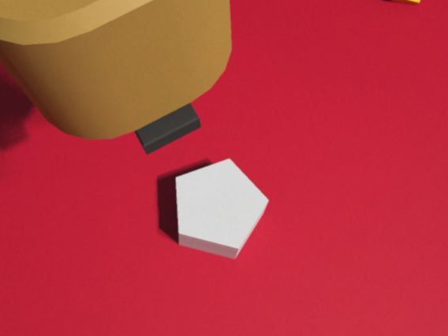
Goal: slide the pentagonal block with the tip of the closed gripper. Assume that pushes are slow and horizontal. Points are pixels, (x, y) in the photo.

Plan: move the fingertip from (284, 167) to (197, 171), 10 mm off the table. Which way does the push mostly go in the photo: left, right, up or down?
left

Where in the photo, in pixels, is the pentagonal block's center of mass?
(217, 209)

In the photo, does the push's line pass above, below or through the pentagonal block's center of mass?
Above it

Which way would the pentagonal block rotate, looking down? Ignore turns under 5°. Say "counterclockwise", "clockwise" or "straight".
counterclockwise
